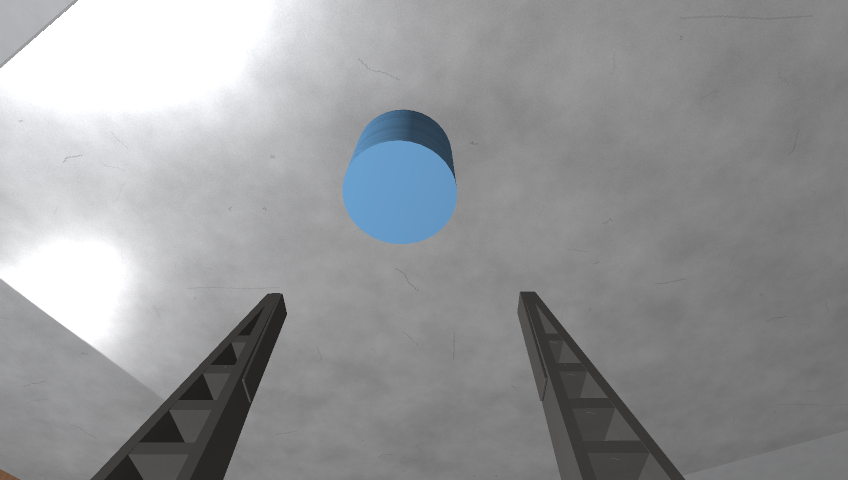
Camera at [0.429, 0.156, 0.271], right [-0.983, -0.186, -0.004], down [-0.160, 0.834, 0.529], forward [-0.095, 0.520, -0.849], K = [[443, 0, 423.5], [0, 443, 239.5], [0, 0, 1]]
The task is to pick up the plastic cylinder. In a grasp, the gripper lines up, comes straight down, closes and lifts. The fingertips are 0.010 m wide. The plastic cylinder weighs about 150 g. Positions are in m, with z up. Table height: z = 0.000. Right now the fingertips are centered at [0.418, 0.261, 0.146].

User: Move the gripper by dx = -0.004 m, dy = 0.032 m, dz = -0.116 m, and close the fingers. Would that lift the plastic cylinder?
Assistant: No
